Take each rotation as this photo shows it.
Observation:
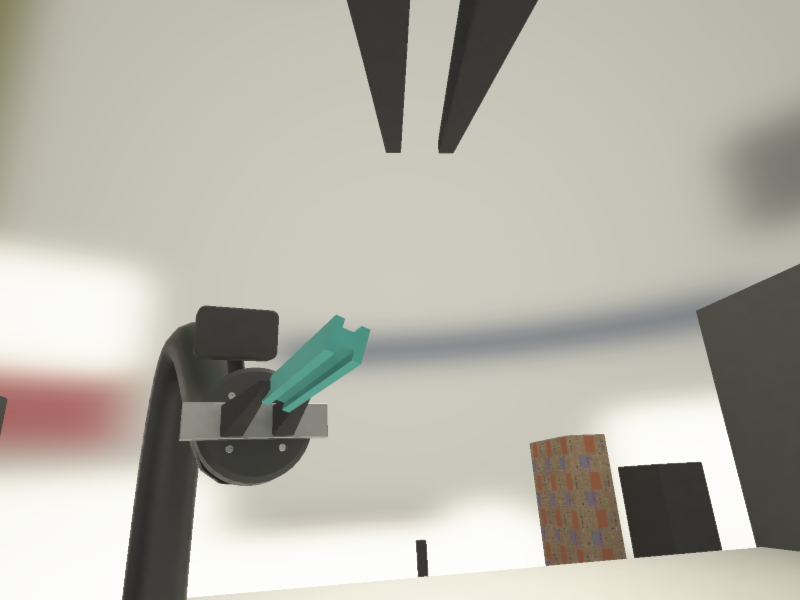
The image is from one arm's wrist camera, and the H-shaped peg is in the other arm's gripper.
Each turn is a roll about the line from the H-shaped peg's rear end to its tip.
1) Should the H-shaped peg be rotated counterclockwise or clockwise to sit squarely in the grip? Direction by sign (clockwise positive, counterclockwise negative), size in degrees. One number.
-19
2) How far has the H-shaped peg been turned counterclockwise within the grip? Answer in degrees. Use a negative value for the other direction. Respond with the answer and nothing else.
-19
